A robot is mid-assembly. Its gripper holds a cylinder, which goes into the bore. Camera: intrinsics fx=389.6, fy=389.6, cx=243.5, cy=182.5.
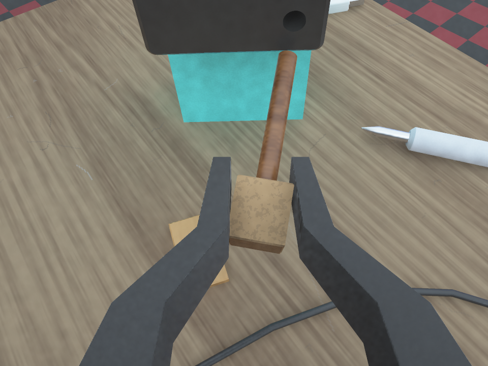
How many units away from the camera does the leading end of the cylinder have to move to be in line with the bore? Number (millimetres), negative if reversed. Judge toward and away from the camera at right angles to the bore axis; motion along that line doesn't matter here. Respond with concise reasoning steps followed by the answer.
Tip at (287, 56), bore at (294, 21)
Gap along the axis ≈ 3.6 mm
Pushed straight in, it lands at (287, 49)
Its miss has a component of 26.8 px farther from the camera
Scale that way ≈ 2.59 px/mm
Offset = 26.8 / 2.59 = 10.3 mm
Answer: -10.3
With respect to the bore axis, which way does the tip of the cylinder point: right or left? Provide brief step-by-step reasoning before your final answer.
Tip at (287, 56)
50 mm back along its center line: (263, 196)
If it were straight, that would be at (299, 177)
The difference has a component of 40.9 px left
At about 3.51 px/mm, that's 40.9 / 3.51 = 11.7 mm
Its tail end leans asin(11.7 / 50) = 14° that way, so its tip points right
Answer: right
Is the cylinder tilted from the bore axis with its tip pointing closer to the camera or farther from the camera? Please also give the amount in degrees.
closer, 15 degrees
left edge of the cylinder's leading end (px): (278, 56)
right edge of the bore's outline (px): (306, 19)
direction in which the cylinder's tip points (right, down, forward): [0.18, -0.94, 0.28]
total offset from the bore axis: 10.9 mm
